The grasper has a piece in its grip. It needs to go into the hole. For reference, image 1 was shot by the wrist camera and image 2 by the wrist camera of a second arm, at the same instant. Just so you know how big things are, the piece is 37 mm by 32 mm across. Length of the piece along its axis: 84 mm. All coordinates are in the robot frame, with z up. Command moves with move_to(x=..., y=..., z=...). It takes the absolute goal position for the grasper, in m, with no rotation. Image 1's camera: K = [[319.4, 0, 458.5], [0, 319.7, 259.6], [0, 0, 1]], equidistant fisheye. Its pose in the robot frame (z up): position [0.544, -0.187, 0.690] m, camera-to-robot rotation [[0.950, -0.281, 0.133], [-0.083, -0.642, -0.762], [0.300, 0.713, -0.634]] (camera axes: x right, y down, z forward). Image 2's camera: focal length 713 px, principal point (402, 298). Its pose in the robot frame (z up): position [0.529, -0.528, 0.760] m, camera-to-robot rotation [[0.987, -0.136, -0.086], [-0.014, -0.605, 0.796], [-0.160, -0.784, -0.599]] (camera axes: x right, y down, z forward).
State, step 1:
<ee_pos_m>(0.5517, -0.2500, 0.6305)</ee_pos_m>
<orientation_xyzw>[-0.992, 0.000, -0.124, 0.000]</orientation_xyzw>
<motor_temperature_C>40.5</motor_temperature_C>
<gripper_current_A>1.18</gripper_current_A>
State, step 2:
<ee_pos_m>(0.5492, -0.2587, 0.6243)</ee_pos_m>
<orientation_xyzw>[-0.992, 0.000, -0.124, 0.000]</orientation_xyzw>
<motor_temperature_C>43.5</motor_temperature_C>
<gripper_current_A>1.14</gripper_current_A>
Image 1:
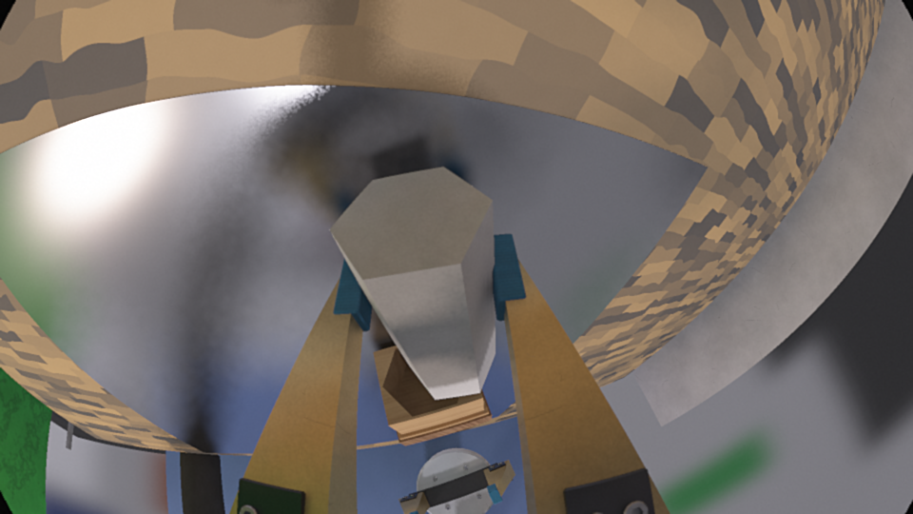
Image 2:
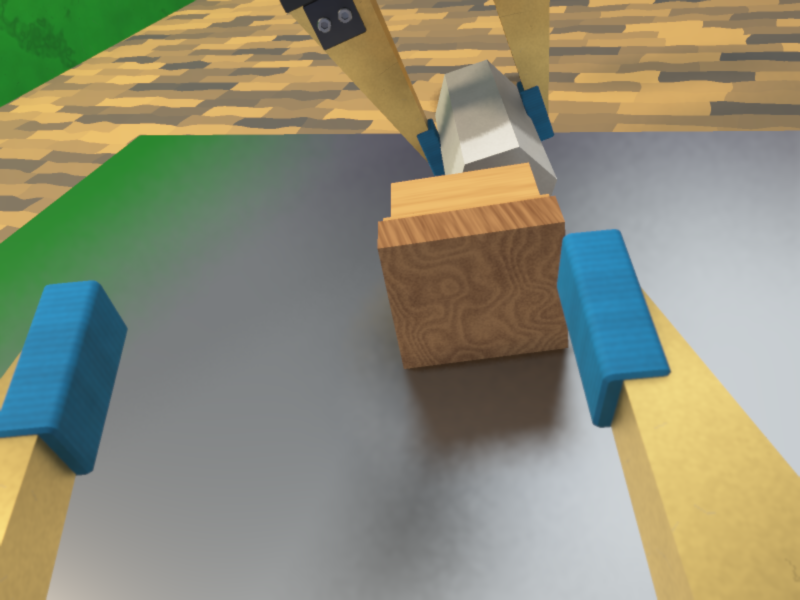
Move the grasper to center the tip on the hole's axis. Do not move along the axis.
move_to(x=0.5351, y=-0.2587, z=0.6222)
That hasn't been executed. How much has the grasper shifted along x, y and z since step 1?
(-0.0025, -0.0087, -0.0062)
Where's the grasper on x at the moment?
0.5492
